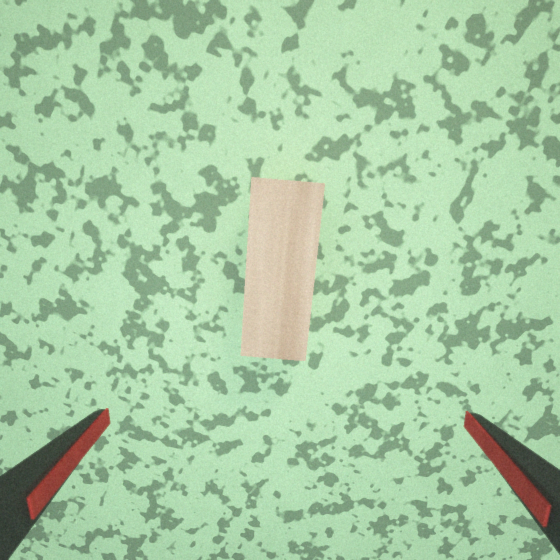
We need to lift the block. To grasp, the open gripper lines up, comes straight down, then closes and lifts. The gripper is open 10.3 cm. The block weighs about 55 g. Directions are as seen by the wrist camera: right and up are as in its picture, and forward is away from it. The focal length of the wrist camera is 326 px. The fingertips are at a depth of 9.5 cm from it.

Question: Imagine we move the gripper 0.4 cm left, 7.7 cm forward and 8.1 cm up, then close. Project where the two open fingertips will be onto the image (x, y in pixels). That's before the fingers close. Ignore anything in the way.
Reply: (177, 202) and (373, 202)

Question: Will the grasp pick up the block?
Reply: Yes.
